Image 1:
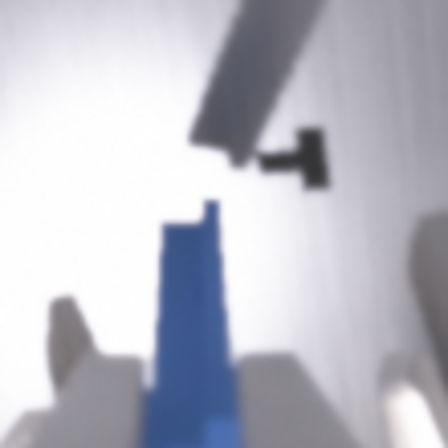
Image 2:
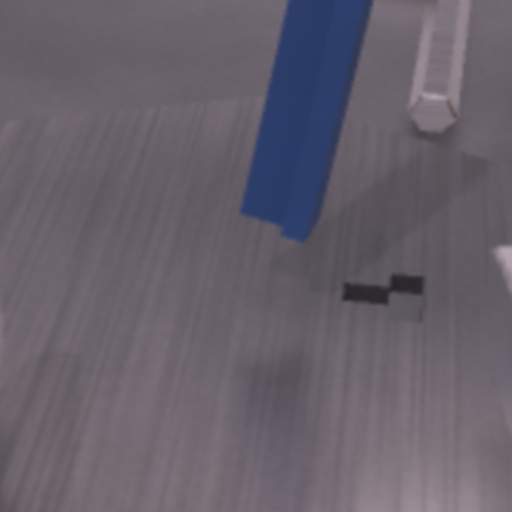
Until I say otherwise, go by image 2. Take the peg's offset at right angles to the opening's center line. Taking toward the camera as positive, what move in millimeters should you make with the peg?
-2 mm

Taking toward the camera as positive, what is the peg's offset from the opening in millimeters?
2 mm

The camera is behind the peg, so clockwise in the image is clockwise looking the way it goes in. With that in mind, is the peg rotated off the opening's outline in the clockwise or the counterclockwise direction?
It's rotated off in the clockwise direction.

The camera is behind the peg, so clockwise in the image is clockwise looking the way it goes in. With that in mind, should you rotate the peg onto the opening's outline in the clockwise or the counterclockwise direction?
Rotate it in the counterclockwise direction.

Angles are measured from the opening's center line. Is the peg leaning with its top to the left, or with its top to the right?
Top to the right

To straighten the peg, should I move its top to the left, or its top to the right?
Top to the left

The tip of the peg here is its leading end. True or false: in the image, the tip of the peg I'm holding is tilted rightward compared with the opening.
False

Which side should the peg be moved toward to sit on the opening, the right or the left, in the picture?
right

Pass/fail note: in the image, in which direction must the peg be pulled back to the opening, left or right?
Right

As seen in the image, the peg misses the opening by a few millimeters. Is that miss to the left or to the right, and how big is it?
To the left, 11 mm

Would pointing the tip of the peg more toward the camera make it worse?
Yes

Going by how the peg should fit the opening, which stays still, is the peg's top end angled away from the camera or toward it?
The top end is angled 11 degrees away from the camera.
